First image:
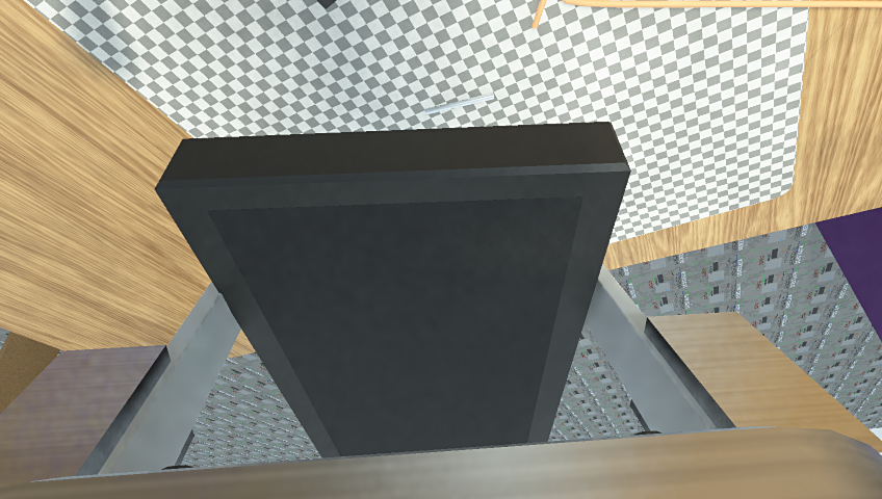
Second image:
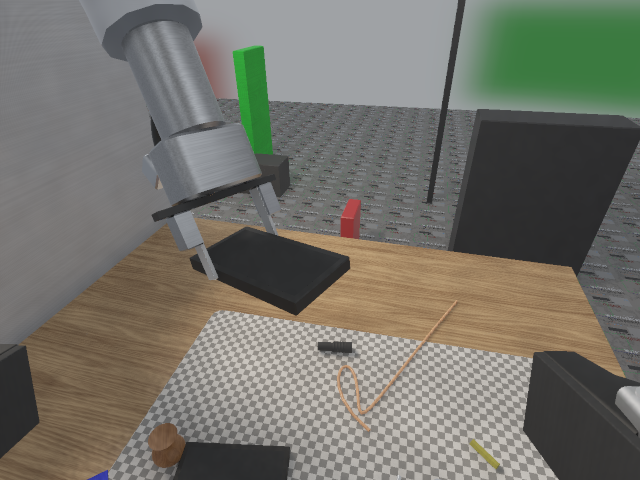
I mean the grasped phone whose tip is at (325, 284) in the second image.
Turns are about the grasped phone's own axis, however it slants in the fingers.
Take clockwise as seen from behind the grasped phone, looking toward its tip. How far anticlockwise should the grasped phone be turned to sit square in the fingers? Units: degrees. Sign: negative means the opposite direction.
+4

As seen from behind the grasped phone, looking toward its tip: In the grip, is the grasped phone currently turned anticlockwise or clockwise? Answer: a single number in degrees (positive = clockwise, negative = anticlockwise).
+4
